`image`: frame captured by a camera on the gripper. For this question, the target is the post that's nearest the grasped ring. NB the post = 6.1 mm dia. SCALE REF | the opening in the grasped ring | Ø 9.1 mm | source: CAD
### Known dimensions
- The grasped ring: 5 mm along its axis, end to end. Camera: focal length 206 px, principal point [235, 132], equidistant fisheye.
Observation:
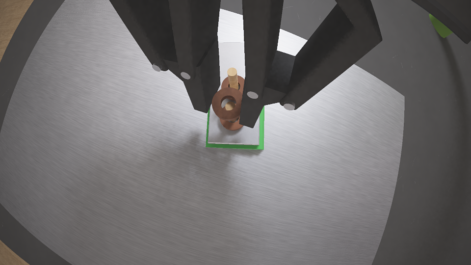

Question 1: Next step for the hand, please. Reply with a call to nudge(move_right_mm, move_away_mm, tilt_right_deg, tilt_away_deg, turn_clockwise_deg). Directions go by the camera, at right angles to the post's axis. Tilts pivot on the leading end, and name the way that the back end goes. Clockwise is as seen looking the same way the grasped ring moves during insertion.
nudge(0.6, -1.0, 0, 0, 0)
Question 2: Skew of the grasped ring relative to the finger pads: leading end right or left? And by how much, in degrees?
Unclear from this view: probably between 12° left and 20° right. A closer look or another angle would help.
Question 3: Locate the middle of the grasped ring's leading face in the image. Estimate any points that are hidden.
[228, 105]
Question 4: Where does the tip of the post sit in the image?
[230, 106]
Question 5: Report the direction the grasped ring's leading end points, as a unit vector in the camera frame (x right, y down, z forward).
[0.05, 0.16, 0.99]
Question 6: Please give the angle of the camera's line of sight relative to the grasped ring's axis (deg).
18°
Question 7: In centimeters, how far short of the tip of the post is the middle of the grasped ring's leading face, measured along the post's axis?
0.0 cm
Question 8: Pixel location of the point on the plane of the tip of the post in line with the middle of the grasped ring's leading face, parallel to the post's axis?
[228, 105]
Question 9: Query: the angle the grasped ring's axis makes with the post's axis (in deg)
0°
